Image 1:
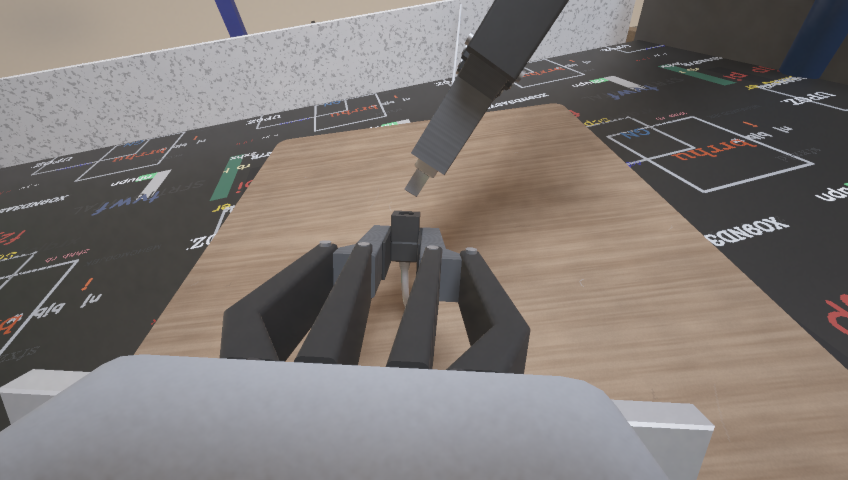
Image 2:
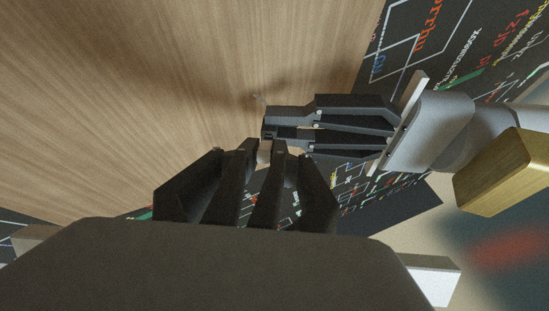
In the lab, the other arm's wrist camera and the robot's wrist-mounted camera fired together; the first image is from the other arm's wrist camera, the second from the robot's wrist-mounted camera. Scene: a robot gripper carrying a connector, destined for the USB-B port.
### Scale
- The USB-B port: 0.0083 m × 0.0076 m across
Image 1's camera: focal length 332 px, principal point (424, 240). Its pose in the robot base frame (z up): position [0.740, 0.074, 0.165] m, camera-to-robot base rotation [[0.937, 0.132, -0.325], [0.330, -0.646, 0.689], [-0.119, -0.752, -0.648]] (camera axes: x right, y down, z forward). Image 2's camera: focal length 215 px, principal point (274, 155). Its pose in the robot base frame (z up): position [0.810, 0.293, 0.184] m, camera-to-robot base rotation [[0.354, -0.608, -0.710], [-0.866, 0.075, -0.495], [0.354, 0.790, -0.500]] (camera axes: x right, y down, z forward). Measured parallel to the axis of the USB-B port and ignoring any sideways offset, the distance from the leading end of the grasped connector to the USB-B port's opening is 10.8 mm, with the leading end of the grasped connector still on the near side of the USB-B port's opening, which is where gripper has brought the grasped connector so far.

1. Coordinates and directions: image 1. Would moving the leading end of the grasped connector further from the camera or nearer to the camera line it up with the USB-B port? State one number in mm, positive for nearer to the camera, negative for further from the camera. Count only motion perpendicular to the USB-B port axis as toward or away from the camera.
-0.1

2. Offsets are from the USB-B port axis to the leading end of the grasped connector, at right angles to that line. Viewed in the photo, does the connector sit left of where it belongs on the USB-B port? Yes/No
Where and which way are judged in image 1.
No

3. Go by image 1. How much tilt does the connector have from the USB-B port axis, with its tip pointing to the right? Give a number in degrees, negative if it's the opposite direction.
-29.8

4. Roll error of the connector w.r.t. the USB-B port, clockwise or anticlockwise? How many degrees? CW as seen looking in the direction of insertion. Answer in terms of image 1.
Hard to tell from this view: probably between 15.0 degrees clockwise and 13.0 degrees anticlockwise. A closer look or another angle would help.
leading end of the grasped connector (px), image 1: (410, 192)
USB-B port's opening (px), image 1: (406, 213)
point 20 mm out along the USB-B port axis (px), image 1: (407, 173)
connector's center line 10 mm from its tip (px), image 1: (421, 175)
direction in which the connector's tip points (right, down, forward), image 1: [-0.54, 0.81, 0.25]
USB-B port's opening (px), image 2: (268, 136)
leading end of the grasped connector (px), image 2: (267, 143)
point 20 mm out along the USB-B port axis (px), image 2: (266, 152)
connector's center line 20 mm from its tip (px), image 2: (265, 149)
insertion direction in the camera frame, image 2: [0.09, -0.74, 0.67]
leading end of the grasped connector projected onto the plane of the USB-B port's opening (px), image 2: (268, 135)
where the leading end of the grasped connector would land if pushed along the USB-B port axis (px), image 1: (410, 213)
